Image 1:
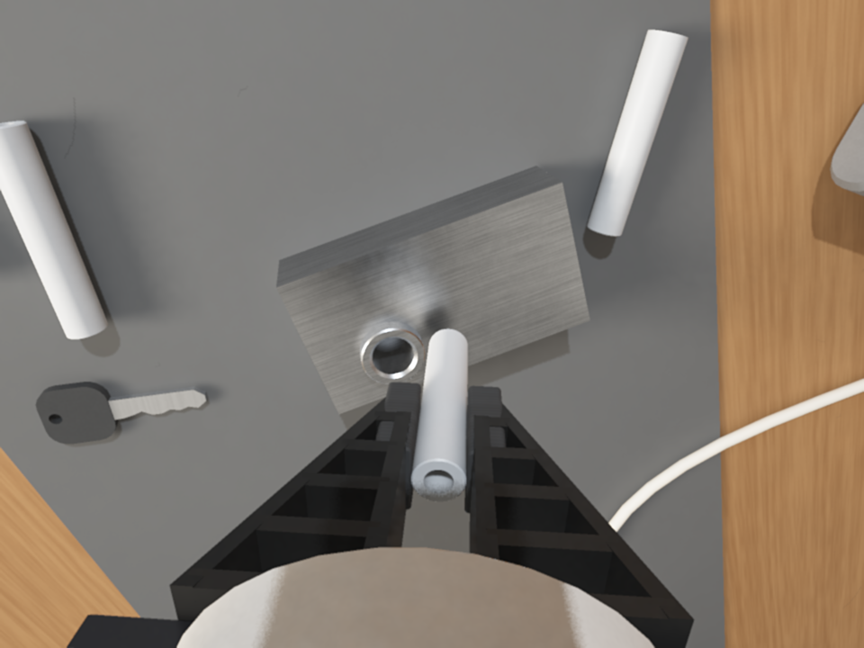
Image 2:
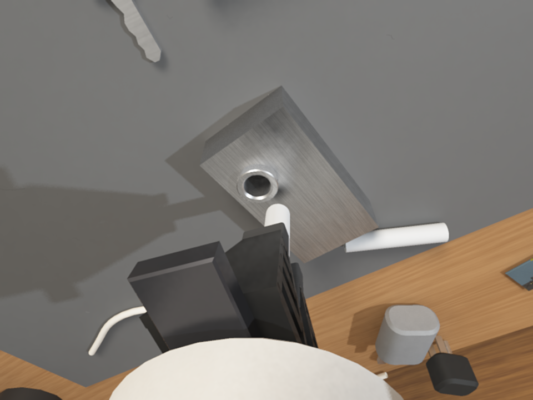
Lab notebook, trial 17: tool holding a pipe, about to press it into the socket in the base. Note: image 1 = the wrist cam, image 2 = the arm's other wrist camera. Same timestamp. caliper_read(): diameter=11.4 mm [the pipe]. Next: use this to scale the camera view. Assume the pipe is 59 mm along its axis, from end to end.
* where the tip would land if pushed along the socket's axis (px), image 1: [445, 339]
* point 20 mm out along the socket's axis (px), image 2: [256, 216]
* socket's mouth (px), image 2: [257, 187]
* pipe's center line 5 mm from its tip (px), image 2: [277, 219]
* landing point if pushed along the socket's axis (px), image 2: [277, 209]
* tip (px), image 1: [448, 346]
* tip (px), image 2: [277, 214]

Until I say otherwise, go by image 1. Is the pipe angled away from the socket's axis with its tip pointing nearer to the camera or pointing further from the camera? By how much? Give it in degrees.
further, 5°

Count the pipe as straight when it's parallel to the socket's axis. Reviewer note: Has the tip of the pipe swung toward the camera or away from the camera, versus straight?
The tip has swung 5° away from the camera.
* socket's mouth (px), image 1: [393, 357]
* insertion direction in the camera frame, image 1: [-0.18, -0.45, 0.87]
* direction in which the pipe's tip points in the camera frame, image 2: [0.06, -0.44, 0.90]

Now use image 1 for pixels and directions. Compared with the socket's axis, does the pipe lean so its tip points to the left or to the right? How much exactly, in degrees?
right, 13°

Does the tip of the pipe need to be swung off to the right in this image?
No.
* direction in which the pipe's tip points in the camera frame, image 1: [0.06, -0.44, 0.90]
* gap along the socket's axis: 4 mm

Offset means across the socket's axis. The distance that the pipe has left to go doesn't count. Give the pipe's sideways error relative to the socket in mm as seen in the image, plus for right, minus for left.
+17 mm

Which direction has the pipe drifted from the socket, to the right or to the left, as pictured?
It has drifted to the right.
